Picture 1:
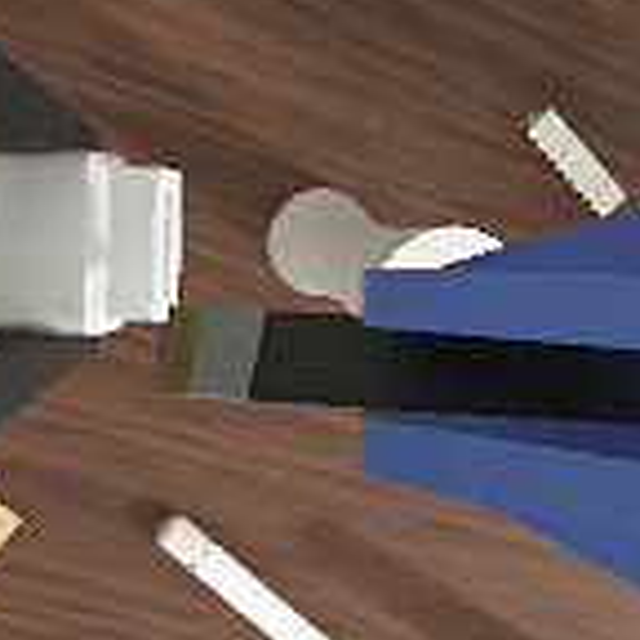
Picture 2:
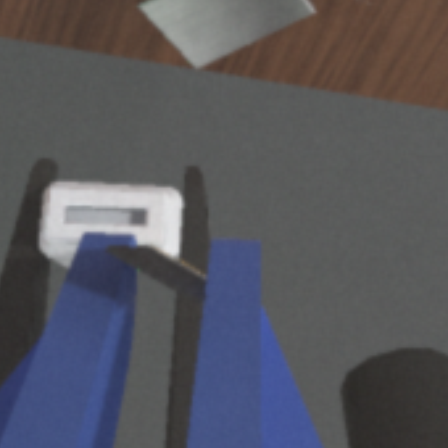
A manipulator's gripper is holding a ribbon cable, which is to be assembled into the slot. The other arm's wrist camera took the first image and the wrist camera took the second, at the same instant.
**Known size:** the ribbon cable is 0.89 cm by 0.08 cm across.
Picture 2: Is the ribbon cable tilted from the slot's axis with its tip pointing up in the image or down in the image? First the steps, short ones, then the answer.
Tip at [181, 265]
50 mm back along its center line: [156, 275]
If it were straight, that would be at [154, 210]
The difference has a component of 64.3 px down in the image
At about 12.28 px/mm, that's 64.3 / 12.28 = 5.2 mm
Its tail end leans asin(5.2 / 50) = 6° that way, so its tip points up in the image
Final answer: up

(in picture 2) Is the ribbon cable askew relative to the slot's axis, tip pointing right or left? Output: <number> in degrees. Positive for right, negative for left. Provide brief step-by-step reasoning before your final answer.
Tip at [181, 265]
50 mm back along its center line: [156, 275]
If it were straight, that would be at [154, 210]
The difference has a component of 3.3 px right
At about 12.28 px/mm, that's 3.3 / 12.28 = 0.3 mm
Its tail end leans asin(0.3 / 50) = 0° that way
Final answer: 0

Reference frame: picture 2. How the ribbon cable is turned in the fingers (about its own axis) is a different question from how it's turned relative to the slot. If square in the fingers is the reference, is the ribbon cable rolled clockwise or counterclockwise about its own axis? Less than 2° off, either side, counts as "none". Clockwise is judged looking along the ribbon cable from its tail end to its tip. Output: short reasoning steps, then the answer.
Across its tip, its midline runs from [150, 246] to [213, 283]
Square in the fingers, that would run from [145, 263] to [218, 266]
So it's rolled about 27° clockwise
Final answer: clockwise

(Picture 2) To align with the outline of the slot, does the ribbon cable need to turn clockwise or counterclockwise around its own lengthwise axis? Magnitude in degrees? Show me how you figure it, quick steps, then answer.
Across its tip, its midline runs from [150, 246] to [213, 283]
Matched to the slot, that would run from [145, 263] to [218, 266]
So it's rolled about 27° clockwise
Final answer: 27° counterclockwise

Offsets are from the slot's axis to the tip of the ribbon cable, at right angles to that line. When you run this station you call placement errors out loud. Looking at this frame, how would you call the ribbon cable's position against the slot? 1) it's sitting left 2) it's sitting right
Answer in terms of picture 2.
2

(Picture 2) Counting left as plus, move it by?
9.7 mm

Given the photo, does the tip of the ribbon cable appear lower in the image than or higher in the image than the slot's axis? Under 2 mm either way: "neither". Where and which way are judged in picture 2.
lower

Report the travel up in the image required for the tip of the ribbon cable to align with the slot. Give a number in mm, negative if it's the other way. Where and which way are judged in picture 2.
6.3
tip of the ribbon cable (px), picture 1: [160, 349]
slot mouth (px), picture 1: [169, 244]
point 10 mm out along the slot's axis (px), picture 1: [266, 246]
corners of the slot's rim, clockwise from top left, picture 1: [167, 192], [174, 193], [171, 295], [164, 296]
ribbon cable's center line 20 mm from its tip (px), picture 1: [360, 360]
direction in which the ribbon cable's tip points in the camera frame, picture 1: [-0.96, -0.03, 0.28]
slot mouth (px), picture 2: [105, 214]
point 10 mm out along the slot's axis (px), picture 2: [96, 203]
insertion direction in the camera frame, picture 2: [-0.06, 0.25, 0.97]
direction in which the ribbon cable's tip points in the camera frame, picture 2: [-0.06, 0.15, 0.99]
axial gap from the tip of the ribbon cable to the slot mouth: 1.4 mm
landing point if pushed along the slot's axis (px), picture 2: [182, 266]
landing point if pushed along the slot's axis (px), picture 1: [146, 349]
